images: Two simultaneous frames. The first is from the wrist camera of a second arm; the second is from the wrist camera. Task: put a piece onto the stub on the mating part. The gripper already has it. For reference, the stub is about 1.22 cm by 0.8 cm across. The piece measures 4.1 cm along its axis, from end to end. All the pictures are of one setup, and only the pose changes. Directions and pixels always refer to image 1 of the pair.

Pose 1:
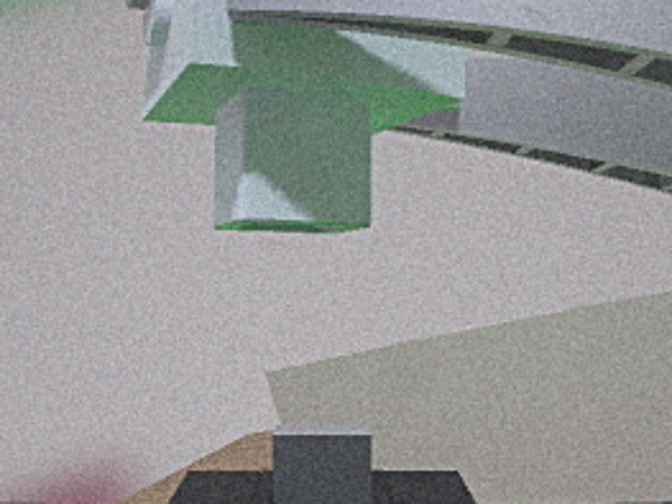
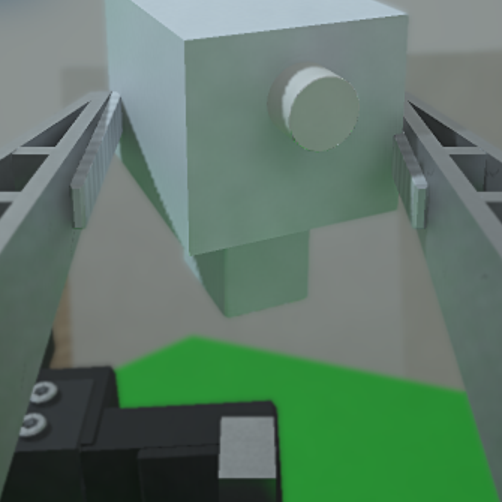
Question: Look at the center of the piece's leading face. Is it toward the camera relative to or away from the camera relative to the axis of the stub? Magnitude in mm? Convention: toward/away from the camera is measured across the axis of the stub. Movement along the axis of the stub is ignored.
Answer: 0 mm
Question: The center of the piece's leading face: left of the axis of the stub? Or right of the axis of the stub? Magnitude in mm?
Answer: left, 4 mm
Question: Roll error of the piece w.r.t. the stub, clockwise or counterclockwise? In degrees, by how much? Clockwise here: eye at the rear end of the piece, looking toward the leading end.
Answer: counterclockwise, 24°
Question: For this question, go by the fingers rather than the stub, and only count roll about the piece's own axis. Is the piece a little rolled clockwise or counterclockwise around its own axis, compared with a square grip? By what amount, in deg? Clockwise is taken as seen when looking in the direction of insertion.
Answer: counterclockwise, 24°
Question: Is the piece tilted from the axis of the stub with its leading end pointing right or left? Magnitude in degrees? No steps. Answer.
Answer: left, 1°
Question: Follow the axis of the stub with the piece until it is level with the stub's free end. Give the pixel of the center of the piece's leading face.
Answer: [291, 430]
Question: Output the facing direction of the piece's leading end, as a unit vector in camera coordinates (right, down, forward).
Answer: [-0.01, 0.99, 0.16]

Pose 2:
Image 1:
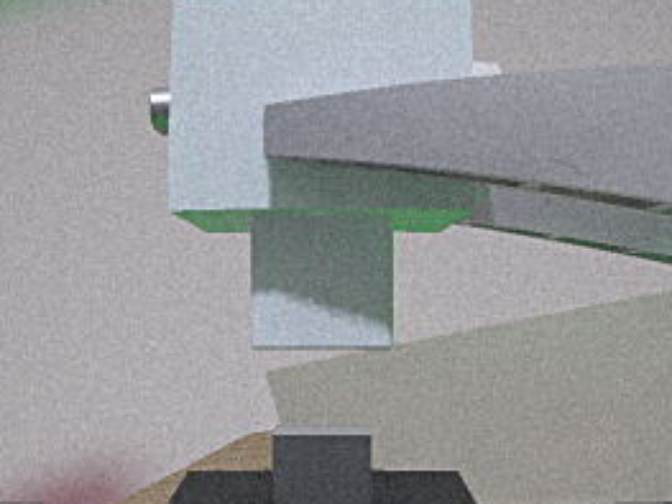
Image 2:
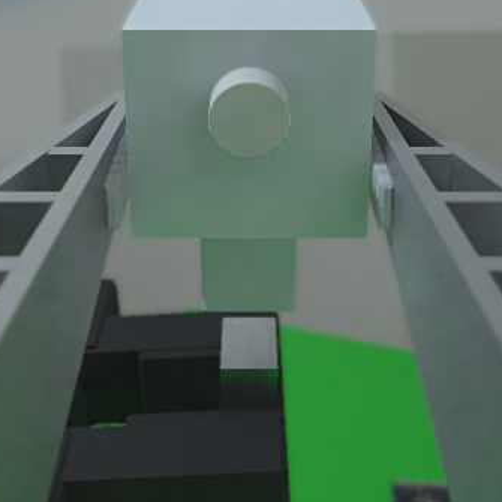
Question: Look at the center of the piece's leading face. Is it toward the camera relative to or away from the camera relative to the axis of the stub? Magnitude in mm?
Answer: 0 mm
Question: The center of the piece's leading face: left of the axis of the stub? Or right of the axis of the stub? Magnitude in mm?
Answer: 0 mm
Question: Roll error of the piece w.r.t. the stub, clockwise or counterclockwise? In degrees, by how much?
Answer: 0°
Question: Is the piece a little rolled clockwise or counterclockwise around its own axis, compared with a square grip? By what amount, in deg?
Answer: 0°
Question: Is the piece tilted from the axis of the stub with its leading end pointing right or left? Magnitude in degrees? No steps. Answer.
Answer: 0°
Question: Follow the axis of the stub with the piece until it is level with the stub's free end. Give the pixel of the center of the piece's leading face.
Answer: [322, 429]
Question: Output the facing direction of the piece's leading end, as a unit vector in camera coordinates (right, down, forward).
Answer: [0.00, 0.99, 0.16]

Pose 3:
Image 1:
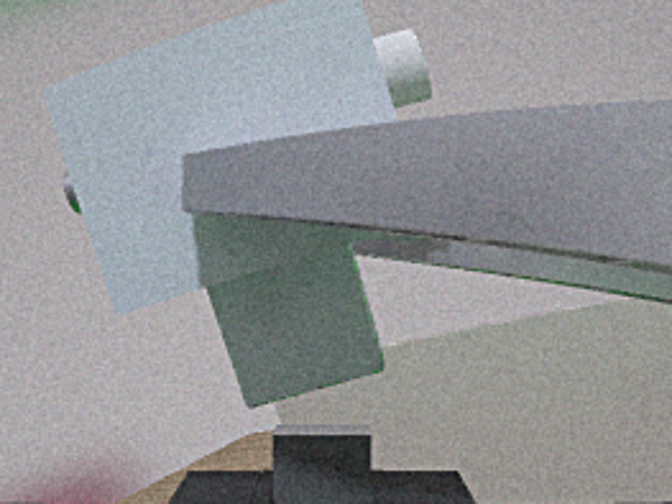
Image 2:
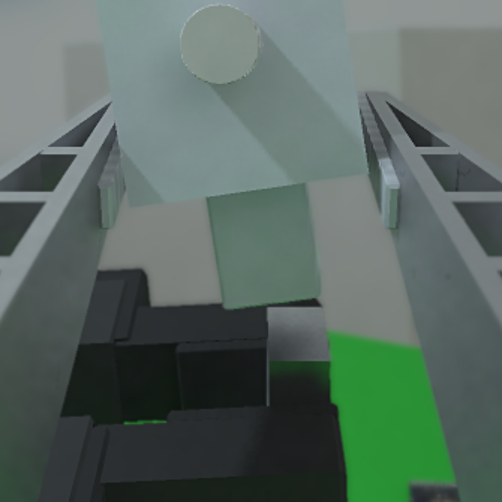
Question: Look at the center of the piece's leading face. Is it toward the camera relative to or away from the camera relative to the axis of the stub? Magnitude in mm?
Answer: toward, 3 mm
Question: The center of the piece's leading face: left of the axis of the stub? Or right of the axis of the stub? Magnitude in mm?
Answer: left, 1 mm
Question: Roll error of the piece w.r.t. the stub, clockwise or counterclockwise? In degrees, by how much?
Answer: clockwise, 3°
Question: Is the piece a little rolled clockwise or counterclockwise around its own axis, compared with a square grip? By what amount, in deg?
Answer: clockwise, 4°
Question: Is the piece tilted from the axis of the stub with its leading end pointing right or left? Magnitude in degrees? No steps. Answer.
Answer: right, 17°
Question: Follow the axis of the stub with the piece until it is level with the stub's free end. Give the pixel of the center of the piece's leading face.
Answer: [317, 433]
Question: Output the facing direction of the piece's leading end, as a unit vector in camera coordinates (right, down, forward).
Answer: [0.28, 0.91, 0.30]

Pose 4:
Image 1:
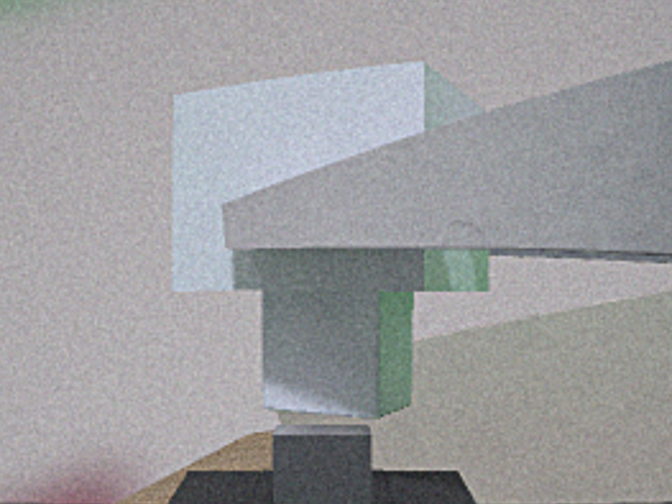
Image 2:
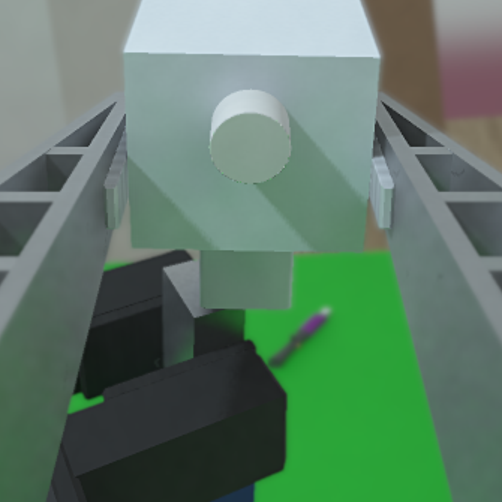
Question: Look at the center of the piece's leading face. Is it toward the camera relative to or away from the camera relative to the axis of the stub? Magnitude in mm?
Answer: away, 6 mm
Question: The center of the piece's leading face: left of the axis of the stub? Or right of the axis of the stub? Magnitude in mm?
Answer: right, 2 mm
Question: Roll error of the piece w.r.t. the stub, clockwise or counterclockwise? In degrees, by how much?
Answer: clockwise, 26°
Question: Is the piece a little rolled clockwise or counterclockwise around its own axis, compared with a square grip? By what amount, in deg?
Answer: 0°
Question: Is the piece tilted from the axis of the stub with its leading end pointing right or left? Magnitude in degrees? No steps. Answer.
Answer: 0°
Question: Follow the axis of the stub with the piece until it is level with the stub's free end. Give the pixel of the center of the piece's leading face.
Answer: [338, 422]
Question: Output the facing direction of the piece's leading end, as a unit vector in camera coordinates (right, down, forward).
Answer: [0.00, 0.98, 0.18]

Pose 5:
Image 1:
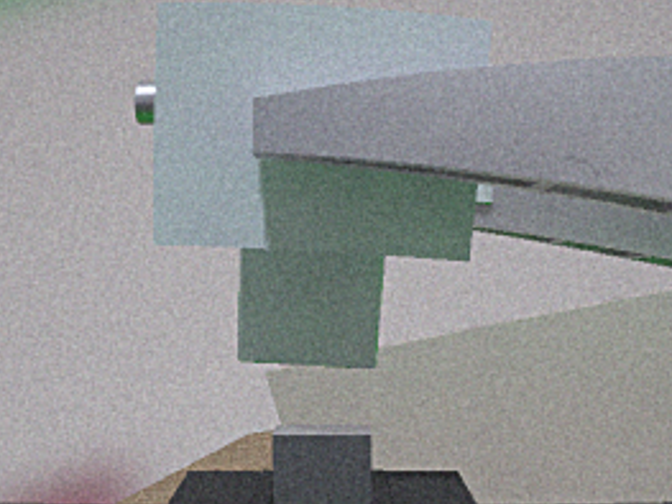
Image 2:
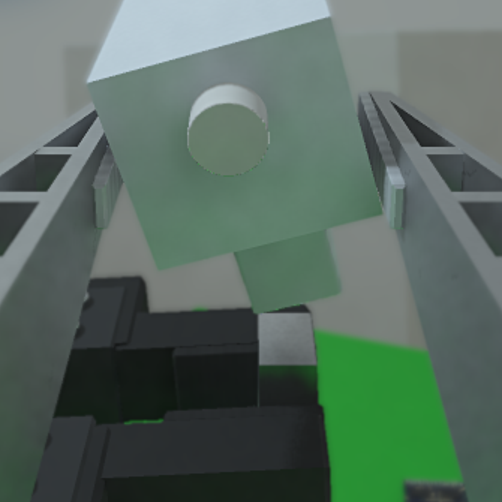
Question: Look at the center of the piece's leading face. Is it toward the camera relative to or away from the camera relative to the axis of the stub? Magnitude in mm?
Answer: away, 1 mm
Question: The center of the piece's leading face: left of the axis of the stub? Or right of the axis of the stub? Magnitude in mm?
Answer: left, 2 mm
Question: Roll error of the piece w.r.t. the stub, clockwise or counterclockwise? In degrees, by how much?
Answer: 0°
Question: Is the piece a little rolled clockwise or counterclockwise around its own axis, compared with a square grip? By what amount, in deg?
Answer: 0°
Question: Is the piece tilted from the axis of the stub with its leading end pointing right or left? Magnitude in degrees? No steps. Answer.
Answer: left, 3°
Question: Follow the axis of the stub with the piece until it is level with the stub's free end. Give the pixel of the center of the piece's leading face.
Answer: [308, 427]
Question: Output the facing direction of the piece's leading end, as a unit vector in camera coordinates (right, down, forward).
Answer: [-0.06, 0.90, 0.43]
